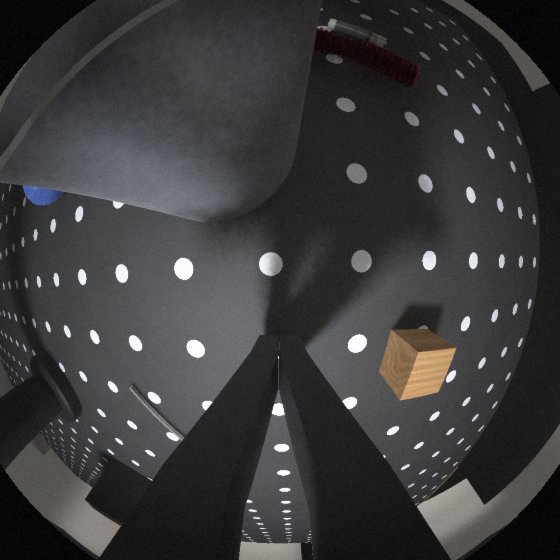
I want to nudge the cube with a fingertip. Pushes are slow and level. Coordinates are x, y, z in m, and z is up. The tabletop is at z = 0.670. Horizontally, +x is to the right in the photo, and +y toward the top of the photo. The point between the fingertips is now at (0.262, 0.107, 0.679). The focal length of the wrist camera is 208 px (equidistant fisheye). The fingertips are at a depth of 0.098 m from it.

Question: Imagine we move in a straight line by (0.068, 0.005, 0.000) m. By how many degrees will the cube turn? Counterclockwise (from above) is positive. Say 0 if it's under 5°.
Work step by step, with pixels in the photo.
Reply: The push goes from (278, 353) to (403, 337).
In the photo, it goes mostly right.
The center of mass is at (416, 361). Projected to the push's height, it's at (411, 357).
The push's line passes above the center of mass.
Pushing right, above the center of mass, turns it clockwise.
Answer: -21

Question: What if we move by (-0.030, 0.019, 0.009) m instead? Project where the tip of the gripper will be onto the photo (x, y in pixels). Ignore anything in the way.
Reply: (209, 322)

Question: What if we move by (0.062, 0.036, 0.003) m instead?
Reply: (405, 282)
